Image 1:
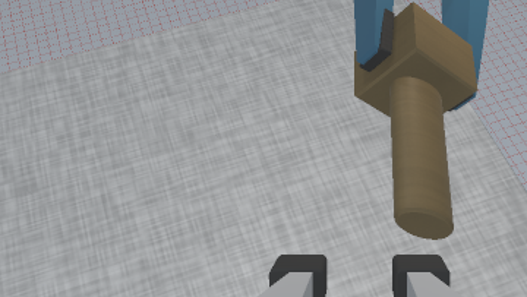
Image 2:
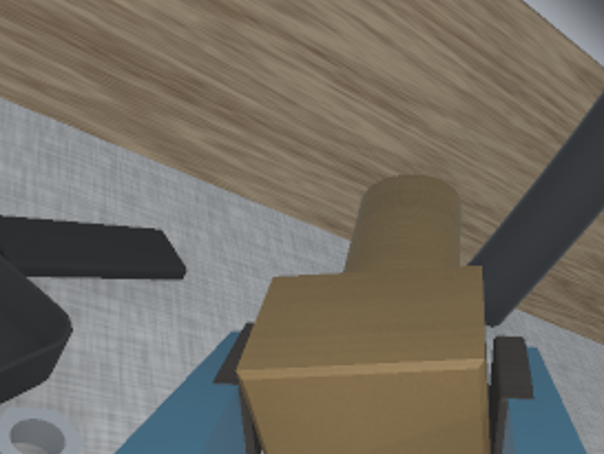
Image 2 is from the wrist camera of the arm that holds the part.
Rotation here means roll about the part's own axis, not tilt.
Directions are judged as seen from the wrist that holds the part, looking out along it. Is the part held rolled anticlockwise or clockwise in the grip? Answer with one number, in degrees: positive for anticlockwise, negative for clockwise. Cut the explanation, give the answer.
7
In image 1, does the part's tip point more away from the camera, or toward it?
toward
